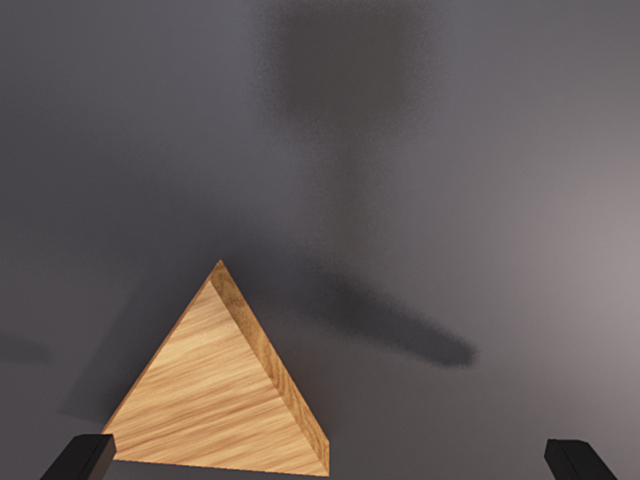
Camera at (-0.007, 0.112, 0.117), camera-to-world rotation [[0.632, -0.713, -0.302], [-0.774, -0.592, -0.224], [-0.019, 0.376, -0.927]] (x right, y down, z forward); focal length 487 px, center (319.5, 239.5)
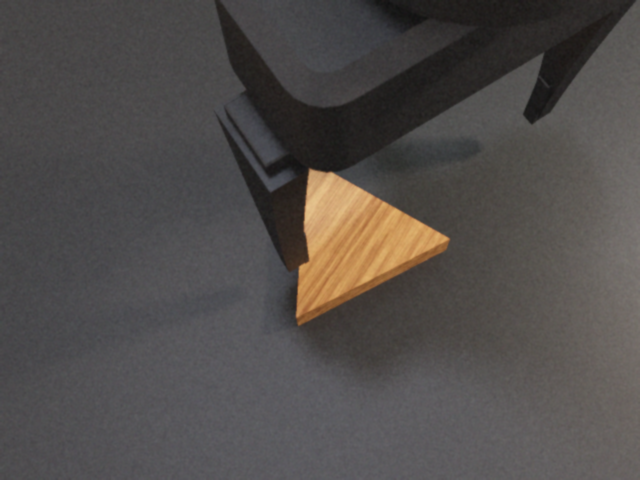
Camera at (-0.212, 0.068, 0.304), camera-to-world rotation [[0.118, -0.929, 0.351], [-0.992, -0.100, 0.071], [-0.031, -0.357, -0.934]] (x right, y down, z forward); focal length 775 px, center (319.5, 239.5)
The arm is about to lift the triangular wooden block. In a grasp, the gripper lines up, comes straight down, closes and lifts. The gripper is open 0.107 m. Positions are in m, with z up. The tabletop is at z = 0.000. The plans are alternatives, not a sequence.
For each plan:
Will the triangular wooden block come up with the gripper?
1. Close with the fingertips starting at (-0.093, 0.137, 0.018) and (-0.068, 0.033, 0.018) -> No
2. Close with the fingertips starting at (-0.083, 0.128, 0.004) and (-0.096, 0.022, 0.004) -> Yes
